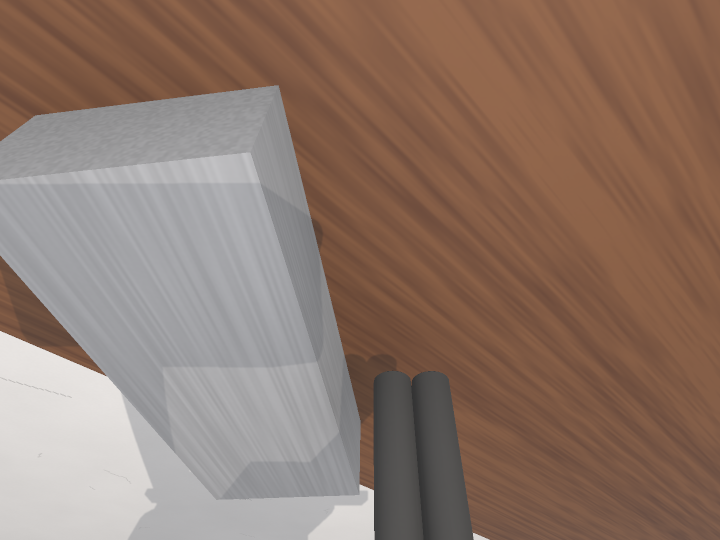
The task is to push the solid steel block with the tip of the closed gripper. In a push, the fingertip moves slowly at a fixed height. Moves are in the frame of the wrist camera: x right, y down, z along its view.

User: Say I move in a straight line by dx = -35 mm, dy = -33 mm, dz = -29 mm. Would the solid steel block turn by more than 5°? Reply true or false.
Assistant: true
